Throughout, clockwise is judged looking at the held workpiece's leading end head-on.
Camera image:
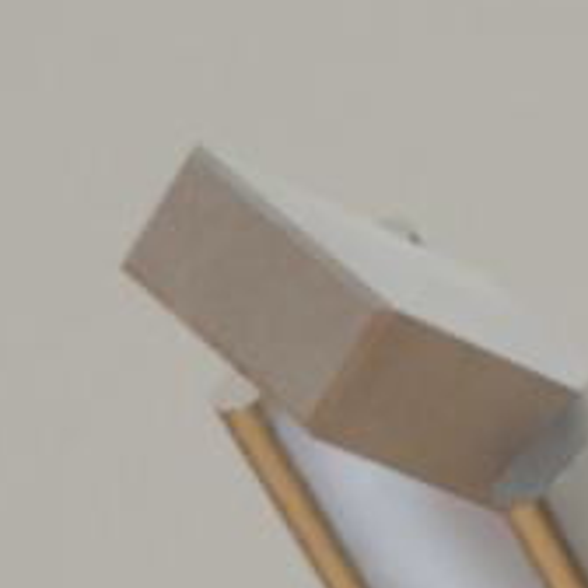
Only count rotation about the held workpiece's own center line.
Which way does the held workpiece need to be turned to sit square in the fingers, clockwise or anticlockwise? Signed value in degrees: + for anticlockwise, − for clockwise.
16.6

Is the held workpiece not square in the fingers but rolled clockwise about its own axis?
yes
